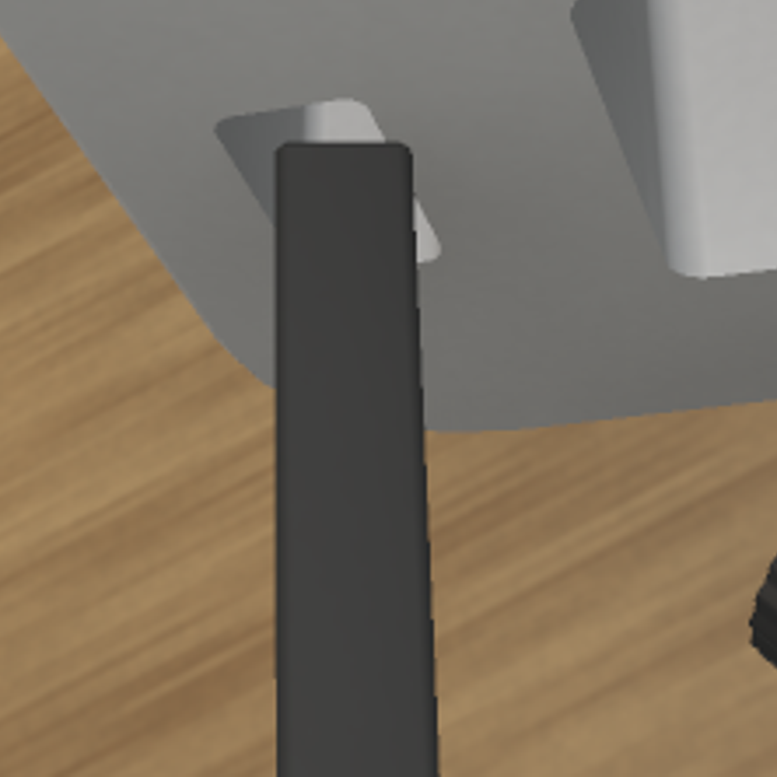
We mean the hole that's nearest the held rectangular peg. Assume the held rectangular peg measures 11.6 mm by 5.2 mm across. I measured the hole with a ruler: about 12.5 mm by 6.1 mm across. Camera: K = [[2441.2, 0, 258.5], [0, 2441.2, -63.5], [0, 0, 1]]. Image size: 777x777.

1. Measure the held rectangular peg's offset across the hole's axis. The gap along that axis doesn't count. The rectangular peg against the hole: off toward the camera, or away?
away

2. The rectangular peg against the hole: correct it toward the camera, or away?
toward the camera

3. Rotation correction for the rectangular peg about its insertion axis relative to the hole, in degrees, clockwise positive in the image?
-18

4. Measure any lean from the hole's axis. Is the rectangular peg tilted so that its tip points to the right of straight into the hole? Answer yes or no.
no

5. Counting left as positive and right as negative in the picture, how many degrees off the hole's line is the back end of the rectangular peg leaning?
-2°
